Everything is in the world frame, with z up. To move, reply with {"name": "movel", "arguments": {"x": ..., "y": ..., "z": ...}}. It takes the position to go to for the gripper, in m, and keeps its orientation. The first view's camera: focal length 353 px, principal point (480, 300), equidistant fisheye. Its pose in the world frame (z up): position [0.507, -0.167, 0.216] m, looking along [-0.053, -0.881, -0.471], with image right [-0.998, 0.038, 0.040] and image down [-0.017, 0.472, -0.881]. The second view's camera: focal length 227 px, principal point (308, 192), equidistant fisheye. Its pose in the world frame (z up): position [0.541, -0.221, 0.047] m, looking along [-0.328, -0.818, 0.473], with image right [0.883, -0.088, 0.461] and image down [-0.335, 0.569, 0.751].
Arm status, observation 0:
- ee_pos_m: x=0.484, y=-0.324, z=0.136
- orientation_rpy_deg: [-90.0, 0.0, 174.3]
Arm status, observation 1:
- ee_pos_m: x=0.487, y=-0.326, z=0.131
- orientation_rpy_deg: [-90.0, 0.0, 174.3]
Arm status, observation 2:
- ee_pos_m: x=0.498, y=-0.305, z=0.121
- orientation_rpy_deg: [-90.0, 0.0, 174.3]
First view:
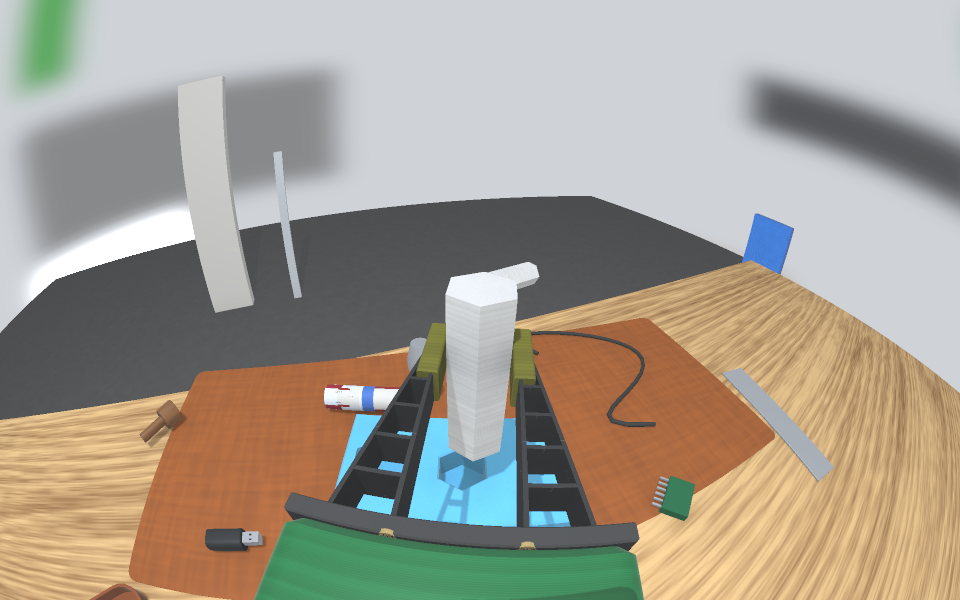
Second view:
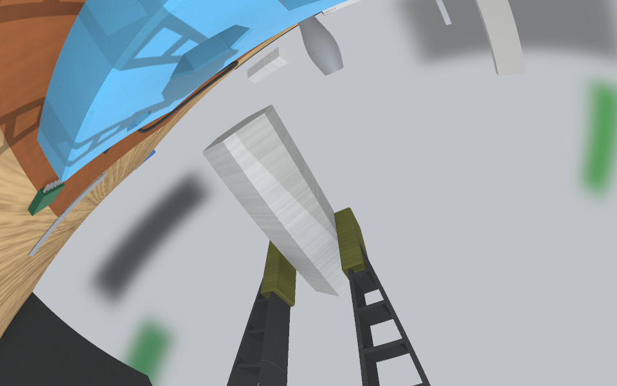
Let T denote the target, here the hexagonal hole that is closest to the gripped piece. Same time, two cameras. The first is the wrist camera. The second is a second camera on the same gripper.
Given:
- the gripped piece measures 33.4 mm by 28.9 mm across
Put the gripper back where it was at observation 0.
{"name": "movel", "arguments": {"x": 0.484, "y": -0.324, "z": 0.136}}
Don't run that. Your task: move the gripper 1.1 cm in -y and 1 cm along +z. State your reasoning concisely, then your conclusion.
Now at x=0.498, y=-0.305, z=0.121
Move by x=0.000, y=-0.011, z=0.010
x: 0.498 + 0.000 = 0.498
y: -0.305 - 0.011 = -0.316
z: 0.121 + 0.010 = 0.131
Answer: {"name": "movel", "arguments": {"x": 0.498, "y": -0.316, "z": 0.131}}
